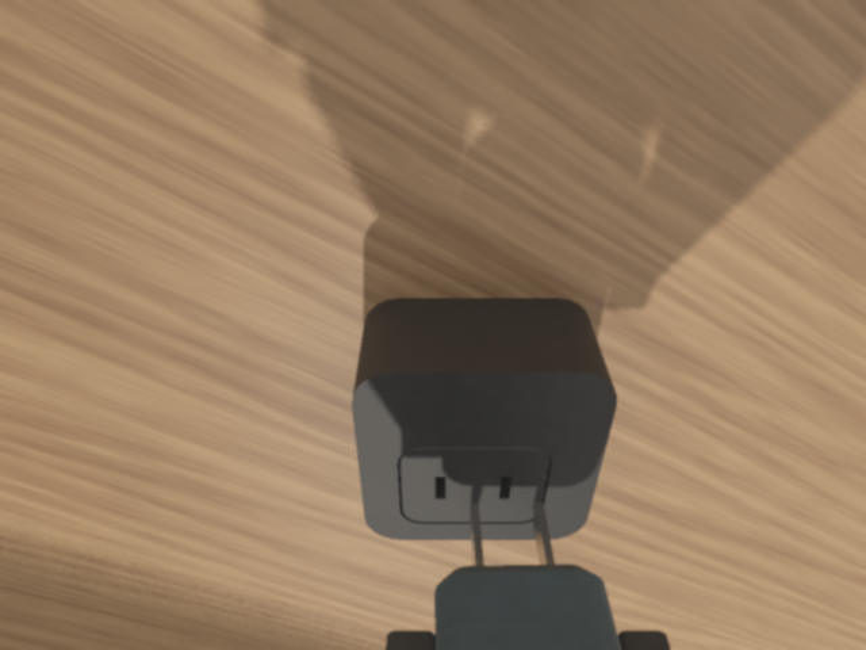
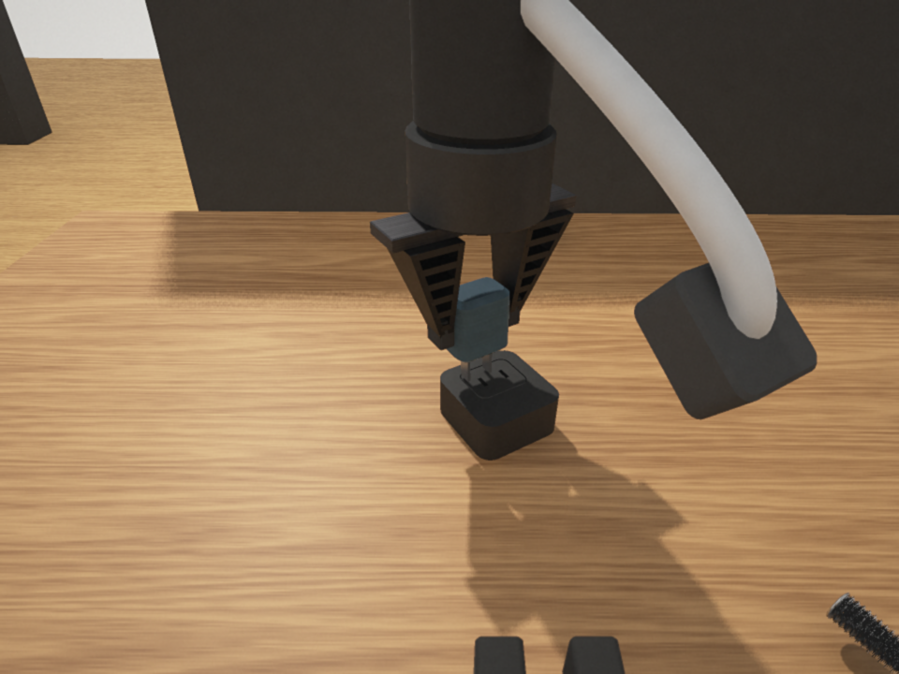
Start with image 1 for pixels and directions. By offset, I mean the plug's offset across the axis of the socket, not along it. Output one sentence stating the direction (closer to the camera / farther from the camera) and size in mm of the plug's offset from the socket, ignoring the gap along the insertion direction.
The plug is 6.1 mm farther from the camera.
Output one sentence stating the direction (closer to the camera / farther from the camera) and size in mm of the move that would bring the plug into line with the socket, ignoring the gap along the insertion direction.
Move it 6.1 mm closer to the camera.
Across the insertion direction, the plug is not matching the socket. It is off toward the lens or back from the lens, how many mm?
Back from the lens, 6.1 mm.
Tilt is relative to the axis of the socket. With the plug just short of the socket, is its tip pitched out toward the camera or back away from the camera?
Out toward the camera
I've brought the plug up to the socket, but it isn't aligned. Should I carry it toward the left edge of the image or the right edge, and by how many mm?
The left edge, 6.0 mm
